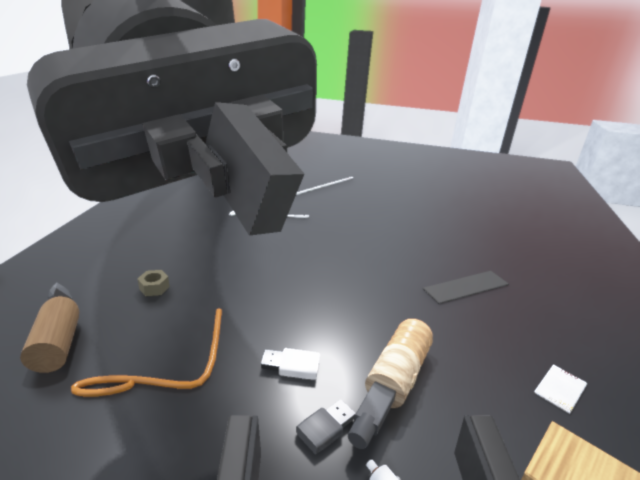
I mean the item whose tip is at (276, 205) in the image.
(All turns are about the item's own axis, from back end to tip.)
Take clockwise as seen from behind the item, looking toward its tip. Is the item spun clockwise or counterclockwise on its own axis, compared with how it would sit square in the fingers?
Counterclockwise
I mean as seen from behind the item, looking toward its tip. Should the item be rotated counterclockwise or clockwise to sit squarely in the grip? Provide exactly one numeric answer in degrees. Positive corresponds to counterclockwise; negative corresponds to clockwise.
-18
